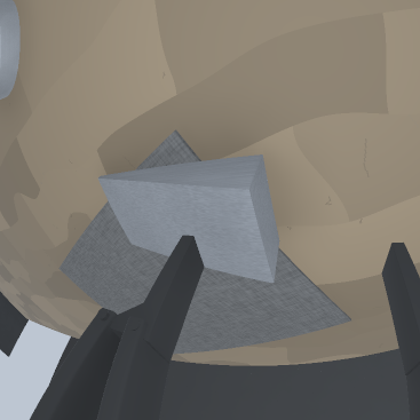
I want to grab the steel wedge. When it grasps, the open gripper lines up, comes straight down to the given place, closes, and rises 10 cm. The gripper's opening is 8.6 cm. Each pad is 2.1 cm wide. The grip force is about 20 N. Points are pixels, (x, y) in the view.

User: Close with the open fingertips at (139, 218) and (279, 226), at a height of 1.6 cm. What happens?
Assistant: It slips out of the fingers as they lift.
